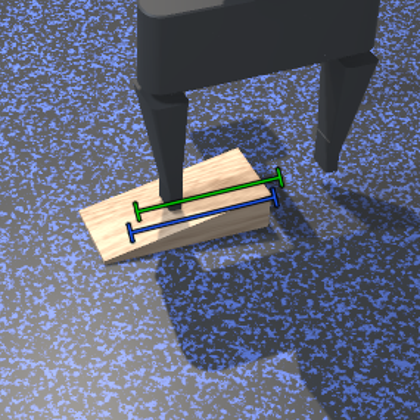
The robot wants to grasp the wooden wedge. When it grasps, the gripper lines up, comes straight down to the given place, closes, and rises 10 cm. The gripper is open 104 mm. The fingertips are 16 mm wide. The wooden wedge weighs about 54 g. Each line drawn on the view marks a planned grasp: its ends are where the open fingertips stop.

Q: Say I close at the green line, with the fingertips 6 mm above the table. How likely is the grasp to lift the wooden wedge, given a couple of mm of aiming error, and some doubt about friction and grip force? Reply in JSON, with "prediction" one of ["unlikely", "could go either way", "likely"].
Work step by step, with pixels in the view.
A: Open fingertips: (137, 211) and (279, 177)
Way in: a finger hits the wooden wedge at (141, 214).
Answer: {"prediction": "unlikely"}
